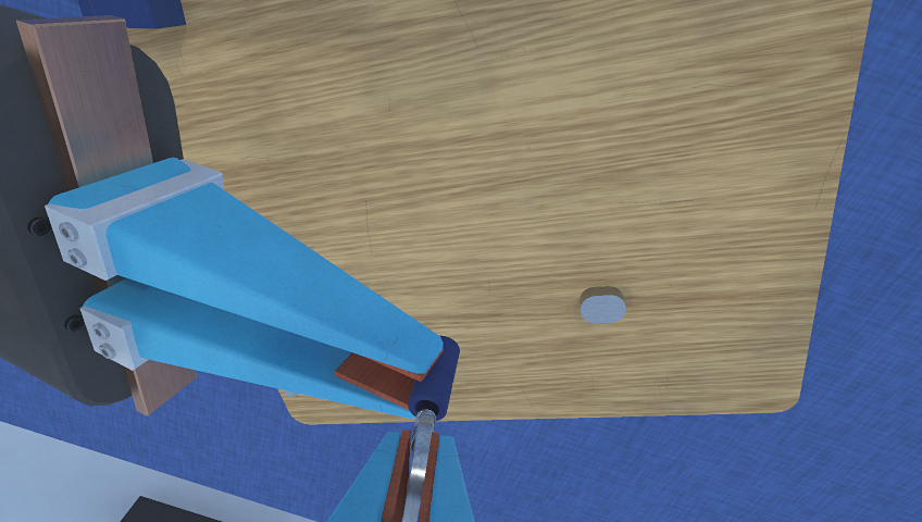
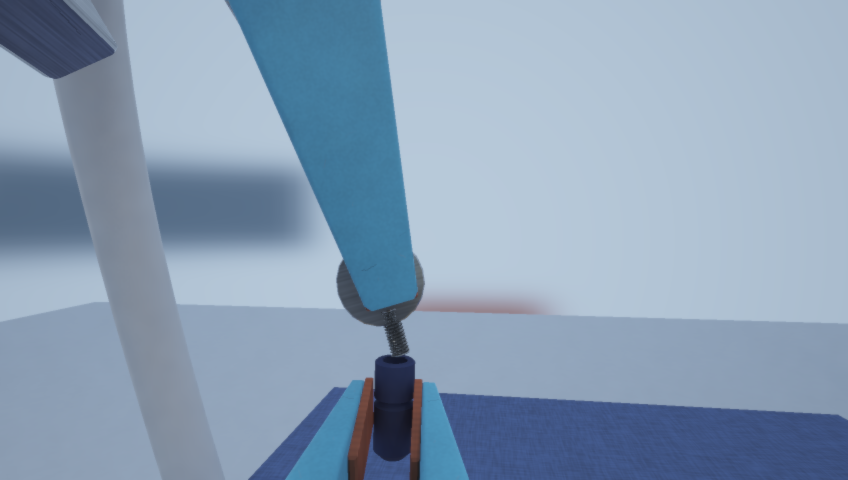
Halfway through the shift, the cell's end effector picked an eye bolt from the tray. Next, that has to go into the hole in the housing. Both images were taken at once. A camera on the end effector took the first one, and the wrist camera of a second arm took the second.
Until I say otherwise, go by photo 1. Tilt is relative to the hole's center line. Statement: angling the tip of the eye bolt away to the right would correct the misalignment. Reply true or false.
true
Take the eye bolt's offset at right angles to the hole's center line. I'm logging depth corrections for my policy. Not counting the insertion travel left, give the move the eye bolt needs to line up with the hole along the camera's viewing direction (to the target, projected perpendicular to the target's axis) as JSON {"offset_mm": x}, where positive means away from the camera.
{"offset_mm": -1.4}
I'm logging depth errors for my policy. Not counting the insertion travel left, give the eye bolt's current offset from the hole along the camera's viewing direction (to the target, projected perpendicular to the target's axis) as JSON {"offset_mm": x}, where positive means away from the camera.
{"offset_mm": 1.4}
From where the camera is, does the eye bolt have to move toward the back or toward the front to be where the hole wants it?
front
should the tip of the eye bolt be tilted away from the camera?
no
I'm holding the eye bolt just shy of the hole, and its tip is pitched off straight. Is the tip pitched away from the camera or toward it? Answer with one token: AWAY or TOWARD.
AWAY
